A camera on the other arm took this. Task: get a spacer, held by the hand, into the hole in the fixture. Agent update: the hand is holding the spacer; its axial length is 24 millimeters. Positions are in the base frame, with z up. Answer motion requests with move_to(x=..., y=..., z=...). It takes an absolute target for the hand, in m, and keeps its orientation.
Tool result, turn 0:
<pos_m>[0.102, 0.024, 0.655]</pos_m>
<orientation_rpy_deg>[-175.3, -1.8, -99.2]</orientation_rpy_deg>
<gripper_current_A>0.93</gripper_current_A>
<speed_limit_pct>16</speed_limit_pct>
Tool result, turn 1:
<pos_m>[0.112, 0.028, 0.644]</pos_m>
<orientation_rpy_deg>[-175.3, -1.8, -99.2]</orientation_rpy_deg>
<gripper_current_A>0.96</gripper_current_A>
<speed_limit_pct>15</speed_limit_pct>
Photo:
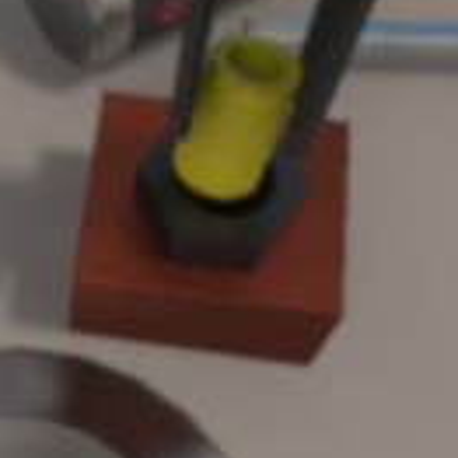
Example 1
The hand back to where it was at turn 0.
move_to(x=0.102, y=0.024, z=0.655)

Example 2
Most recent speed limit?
15%
